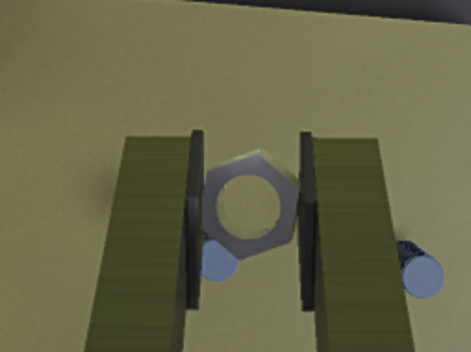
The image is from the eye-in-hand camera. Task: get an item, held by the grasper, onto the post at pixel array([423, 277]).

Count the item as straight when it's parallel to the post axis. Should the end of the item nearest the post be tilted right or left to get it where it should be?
left

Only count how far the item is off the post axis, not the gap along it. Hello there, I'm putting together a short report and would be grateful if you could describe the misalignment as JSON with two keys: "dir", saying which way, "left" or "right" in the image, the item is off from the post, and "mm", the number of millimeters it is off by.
{"dir": "left", "mm": 24.2}

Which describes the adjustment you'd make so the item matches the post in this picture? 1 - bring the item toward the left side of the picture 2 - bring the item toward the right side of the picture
2

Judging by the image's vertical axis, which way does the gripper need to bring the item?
Down
